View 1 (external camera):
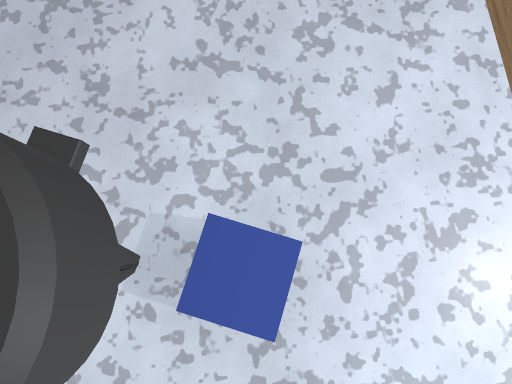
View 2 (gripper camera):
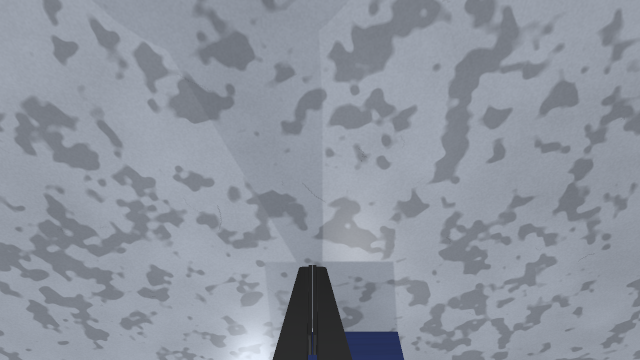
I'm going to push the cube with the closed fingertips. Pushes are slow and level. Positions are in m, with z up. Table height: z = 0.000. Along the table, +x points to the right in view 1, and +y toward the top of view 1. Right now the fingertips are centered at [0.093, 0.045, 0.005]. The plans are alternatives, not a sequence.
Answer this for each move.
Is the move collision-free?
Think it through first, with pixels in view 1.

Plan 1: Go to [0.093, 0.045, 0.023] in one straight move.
Path of the gripper's tip: [130, 261] to [118, 262]
Height above the table: 0.005 m to 0.023 m
Nothing is in the way.
Answer: Yes

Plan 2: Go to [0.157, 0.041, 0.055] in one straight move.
Path of the gripper's tip: [130, 261] to [235, 274]
Height above the table: 0.005 m to 0.055 m
After 0.046 m, a finger hits the cube at [187, 275].
Answer: No

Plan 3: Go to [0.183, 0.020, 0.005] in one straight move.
Path of the gripper's tip: [130, 261] to [283, 305]
Height above the table: 0.005 m to 0.005 m
After 0.033 m, a finger hits the cube at [182, 294].
Answer: No

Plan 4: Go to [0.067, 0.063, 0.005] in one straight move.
Path of the gripper's tip: [130, 261] to [87, 230]
Height above the table: 0.005 m to 0.005 m
Nothing is in the way.
Answer: Yes
